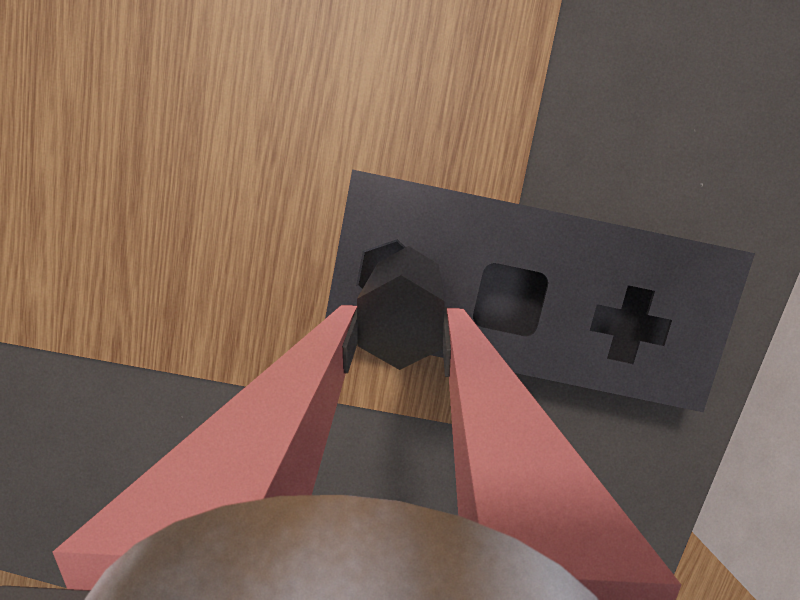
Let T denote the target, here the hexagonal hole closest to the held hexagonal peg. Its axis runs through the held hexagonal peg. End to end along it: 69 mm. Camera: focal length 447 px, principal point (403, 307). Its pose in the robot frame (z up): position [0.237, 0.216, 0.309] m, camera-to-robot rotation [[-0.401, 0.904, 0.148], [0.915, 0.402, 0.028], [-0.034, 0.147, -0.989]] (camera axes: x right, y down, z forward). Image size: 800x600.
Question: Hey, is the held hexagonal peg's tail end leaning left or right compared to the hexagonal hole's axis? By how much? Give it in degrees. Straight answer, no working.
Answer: Left, 0.8°
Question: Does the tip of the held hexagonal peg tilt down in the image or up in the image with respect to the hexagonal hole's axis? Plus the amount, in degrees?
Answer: Up, 7.4°
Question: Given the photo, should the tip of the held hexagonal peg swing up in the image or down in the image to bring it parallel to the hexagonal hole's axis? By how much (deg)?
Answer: Down, 7.4°
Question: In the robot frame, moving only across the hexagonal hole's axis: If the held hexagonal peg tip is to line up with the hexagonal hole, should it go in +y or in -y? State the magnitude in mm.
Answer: -y, 9.4 mm
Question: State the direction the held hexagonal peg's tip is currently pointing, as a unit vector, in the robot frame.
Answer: [-0.12, -0.04, -0.99]
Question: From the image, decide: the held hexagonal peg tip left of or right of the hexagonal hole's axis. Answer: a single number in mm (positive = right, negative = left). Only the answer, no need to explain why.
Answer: 9.4
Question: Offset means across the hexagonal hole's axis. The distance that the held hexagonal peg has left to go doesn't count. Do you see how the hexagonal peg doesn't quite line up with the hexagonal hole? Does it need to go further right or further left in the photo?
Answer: It needs to go further left.
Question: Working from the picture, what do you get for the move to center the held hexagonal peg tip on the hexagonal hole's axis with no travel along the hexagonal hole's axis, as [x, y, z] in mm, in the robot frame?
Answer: [1.8, -9.4, 0.0]
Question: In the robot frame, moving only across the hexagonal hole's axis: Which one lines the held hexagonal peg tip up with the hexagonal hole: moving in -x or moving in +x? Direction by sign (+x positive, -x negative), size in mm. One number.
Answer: 1.8
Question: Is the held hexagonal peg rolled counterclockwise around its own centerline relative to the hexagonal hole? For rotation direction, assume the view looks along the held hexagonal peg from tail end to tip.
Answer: Yes
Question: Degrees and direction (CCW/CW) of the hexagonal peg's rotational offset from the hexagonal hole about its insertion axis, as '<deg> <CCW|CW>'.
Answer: 10.5 CCW
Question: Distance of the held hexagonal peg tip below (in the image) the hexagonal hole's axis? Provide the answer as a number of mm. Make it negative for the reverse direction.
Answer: 2.1
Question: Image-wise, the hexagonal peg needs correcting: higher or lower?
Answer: Higher
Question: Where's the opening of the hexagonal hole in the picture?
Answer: (390, 275)
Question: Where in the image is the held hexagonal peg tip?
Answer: (407, 280)
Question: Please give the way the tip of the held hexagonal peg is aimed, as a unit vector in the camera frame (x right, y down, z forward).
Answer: [0.05, -0.27, 0.96]
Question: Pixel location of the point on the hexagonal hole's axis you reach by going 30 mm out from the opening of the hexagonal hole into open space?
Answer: (385, 280)
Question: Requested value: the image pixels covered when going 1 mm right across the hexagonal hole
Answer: 1.9
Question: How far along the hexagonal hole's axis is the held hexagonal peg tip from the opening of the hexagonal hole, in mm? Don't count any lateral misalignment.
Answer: Unclear from nearly end-on: roughly 0 to 20 mm. A look from the side would settle it.
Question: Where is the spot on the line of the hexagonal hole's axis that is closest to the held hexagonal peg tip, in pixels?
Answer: (388, 276)
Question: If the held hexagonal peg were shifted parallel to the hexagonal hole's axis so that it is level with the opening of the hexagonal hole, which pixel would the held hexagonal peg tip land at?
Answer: (408, 279)
